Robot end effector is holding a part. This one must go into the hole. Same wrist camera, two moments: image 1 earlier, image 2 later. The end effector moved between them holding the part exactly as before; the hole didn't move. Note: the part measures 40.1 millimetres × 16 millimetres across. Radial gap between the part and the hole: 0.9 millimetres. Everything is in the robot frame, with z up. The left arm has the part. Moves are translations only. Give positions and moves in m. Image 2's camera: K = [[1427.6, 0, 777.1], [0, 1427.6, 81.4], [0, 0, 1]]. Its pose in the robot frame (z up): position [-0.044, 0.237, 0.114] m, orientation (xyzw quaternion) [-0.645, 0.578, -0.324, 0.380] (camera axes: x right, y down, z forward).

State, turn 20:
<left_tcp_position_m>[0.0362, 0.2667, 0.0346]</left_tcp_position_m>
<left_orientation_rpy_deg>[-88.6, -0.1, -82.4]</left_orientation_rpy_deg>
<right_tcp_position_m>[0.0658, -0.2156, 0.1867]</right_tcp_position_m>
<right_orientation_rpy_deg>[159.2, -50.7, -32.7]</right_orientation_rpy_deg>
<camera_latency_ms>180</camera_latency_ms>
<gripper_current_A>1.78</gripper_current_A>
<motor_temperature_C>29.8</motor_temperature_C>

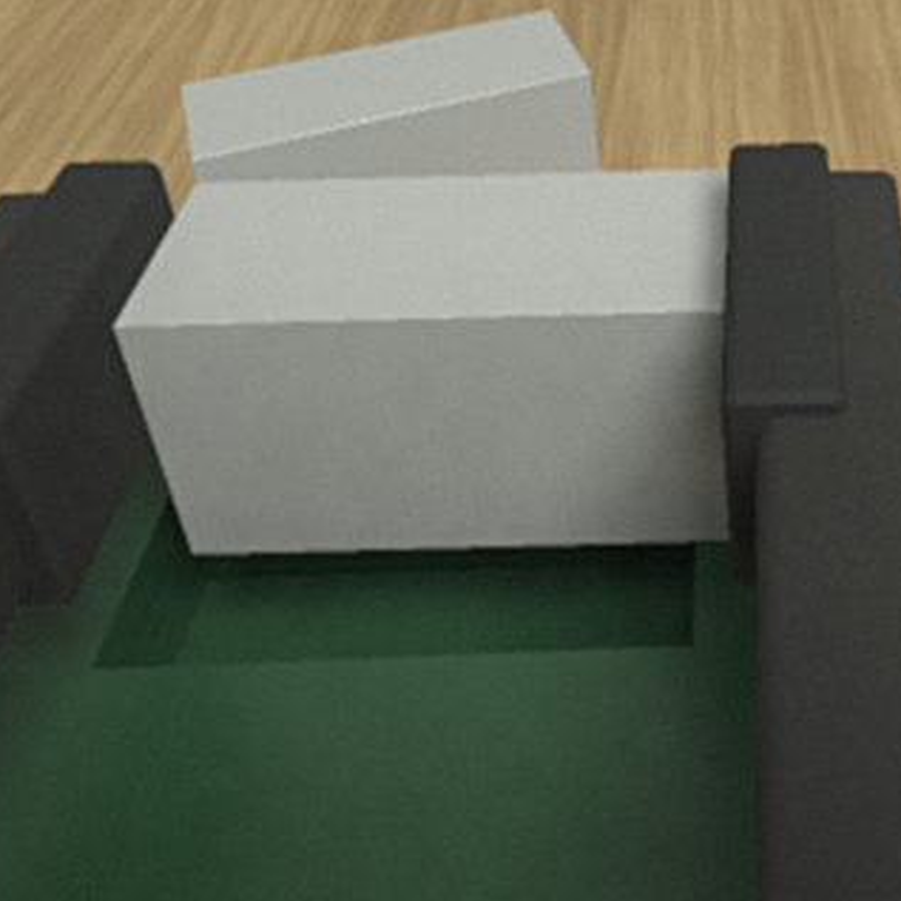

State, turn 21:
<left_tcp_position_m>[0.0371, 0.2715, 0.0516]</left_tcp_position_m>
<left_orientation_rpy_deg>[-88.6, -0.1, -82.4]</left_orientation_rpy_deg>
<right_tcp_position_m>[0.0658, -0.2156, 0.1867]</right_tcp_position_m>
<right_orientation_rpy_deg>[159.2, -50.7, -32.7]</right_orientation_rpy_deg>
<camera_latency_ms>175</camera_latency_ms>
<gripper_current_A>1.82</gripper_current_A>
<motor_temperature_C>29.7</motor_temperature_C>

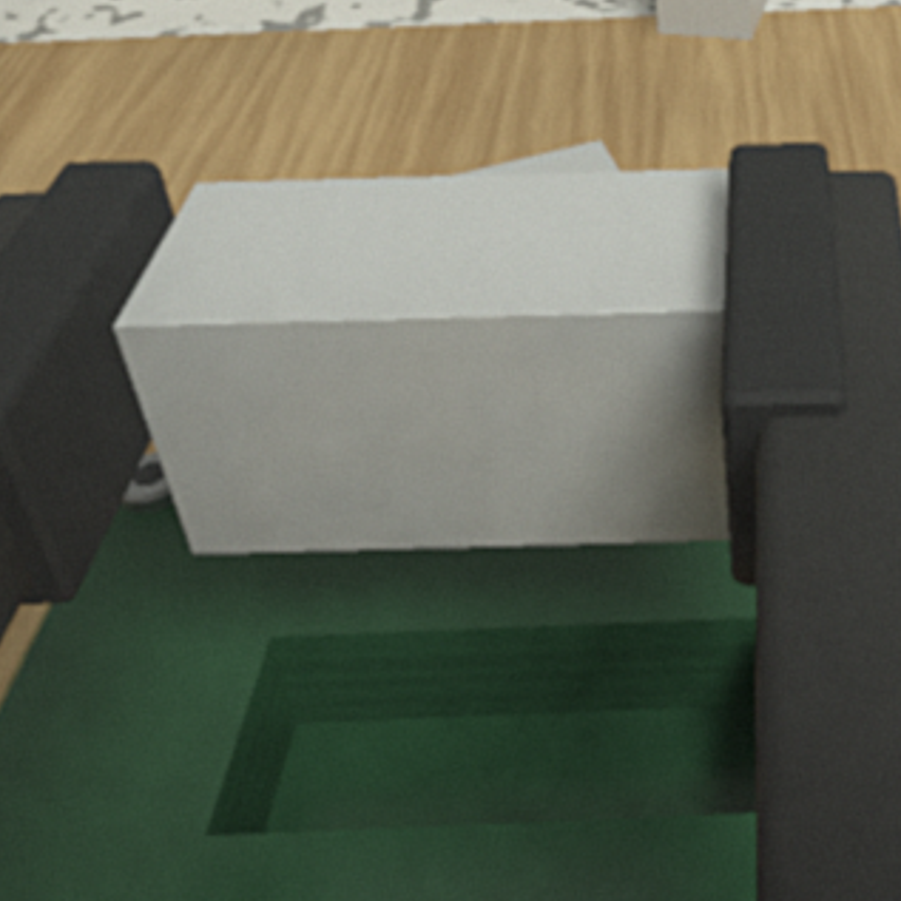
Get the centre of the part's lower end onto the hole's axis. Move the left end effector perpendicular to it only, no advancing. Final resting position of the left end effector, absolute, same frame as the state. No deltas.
[0.0290, 0.2701, 0.0516]
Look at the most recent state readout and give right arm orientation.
[159.2, -50.7, -32.7]
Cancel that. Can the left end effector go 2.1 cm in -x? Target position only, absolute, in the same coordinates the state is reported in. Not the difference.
[0.0161, 0.2715, 0.0516]
